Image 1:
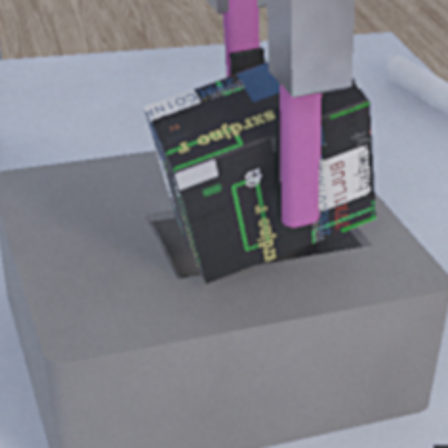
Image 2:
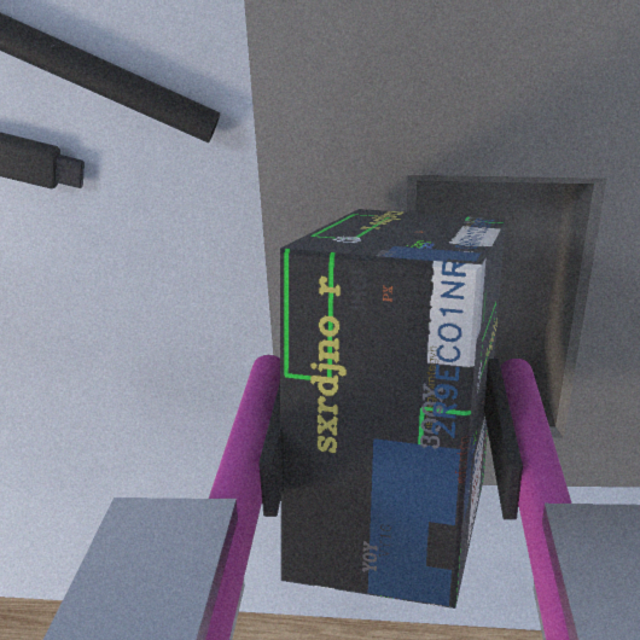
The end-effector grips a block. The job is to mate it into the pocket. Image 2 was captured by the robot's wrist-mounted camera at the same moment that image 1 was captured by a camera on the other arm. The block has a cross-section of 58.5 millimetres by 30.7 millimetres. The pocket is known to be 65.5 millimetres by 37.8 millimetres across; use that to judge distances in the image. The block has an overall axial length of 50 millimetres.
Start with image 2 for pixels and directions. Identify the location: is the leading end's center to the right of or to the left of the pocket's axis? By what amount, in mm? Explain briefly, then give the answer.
Leading end at (423, 348), pocket at (493, 319)
Gap along the axis ≈ 13.4 mm
Pushed straight in, it lands at (422, 317)
Its miss has a component of 70.5 px to the left
Scale that way ≈ 4.31 px/mm
Offset = 70.5 / 4.31 = 16.4 mm
Answer: left, 16.4 mm
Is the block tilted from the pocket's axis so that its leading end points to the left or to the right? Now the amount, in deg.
right, 9°
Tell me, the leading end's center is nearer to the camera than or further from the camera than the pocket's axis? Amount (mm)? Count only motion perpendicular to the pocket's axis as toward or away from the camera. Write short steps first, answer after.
Image 2: leading end at (423, 348), pocket at (493, 319)
Image 1: leading end at (274, 220), pocket at (256, 229)
Let g be the gap along the axis, d the offset away from image 2's camera, and s the offset to the right in image 2
s ≈ -16.3 mm
In image 2 it looks 3.1 mm out along the axis: 0.52 g + 0.85 d + 0.07 s = 3.1
In image 1 it looks 3.2 mm out along the axis: 0.85 g + 0.27 d + 0.45 s = 3.2
Solving: g = 13.4 mm, d = -3.2 mm
Answer: nearer, 3.2 mm
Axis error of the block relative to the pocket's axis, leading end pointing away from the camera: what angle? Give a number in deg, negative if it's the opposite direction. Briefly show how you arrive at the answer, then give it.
Leading end at (423, 348)
30 mm back along its center line: (396, 395)
If it were straight, that would be at (427, 435)
The difference has a component of 37.3 px nearer to the camera
At about 4.34 px/mm, that's 37.3 / 4.34 = 8.6 mm
Its rear end leans asin(8.6 / 30) = 17° that way, so its leading end points further from the camera
Answer: 17
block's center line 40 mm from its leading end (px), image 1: (258, 128)
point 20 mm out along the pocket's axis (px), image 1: (259, 178)
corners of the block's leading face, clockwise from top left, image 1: (179, 221), (336, 162), (373, 219), (207, 283)
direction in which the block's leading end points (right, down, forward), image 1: [0.15, 0.58, 0.80]
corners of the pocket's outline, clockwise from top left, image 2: (416, 184), (596, 187), (557, 431), (409, 429)
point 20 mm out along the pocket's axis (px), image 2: (503, 367)
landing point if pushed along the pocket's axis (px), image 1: (272, 255)
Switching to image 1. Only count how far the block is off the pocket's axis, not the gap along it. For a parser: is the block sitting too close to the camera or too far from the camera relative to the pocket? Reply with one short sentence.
It is too close to the camera.
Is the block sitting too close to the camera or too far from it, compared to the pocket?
Too close
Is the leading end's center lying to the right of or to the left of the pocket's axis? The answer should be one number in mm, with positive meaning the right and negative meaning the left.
5.9
